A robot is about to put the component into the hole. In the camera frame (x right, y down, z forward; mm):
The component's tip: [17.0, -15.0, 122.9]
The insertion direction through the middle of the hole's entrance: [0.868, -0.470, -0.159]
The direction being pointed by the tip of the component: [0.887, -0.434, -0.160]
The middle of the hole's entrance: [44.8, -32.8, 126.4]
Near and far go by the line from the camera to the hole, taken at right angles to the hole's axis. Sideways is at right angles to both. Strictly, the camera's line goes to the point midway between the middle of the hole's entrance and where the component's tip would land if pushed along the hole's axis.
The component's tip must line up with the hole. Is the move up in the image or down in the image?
up
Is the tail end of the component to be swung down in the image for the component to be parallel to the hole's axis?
yes
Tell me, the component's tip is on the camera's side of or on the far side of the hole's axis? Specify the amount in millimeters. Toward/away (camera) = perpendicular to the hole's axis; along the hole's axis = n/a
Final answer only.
8.9 mm to the camera's side
